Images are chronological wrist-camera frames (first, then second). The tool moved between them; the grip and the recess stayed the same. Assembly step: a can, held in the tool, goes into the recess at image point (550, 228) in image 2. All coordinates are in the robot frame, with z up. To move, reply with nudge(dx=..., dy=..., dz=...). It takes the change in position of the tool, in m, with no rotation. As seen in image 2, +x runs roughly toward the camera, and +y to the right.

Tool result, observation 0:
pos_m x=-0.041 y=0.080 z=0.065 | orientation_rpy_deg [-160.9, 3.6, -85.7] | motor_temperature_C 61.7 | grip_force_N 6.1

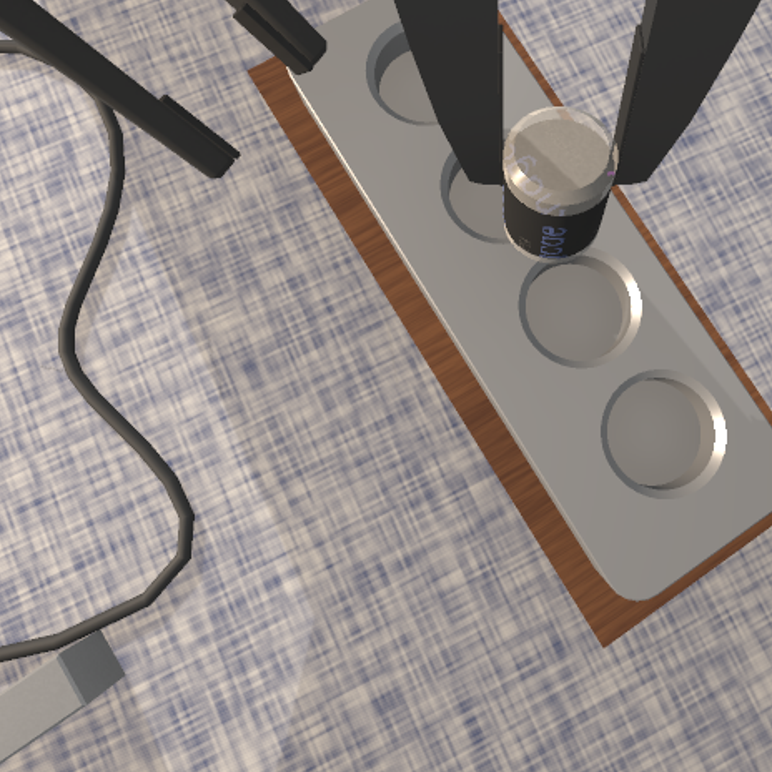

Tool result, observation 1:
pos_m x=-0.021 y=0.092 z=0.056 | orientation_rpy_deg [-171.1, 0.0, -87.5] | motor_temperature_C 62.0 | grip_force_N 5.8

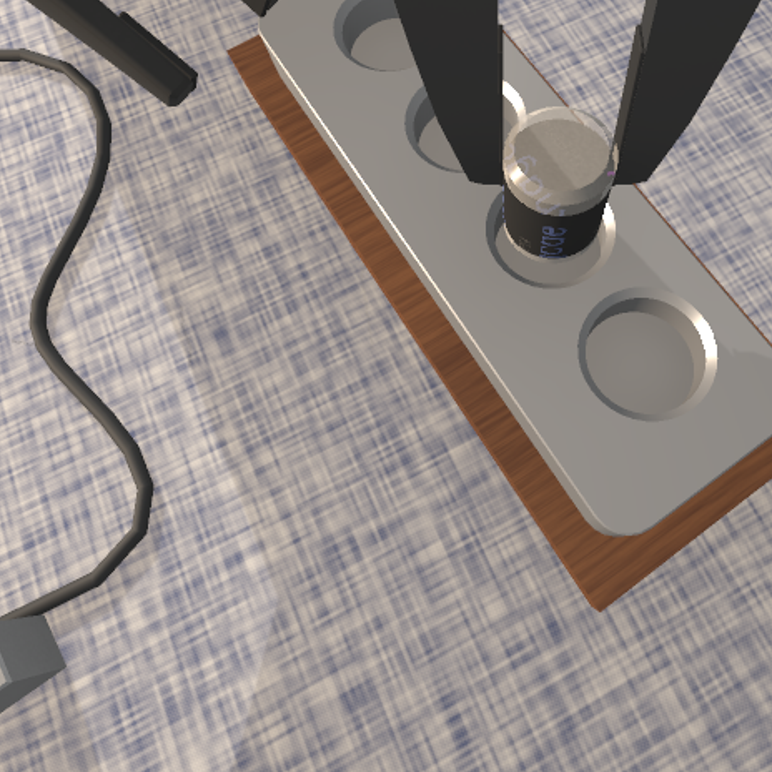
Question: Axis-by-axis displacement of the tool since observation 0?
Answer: x=0.020 y=0.012 z=-0.009
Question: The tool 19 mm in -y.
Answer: nudge(dx=0.000, dy=-0.019, dz=0.000)
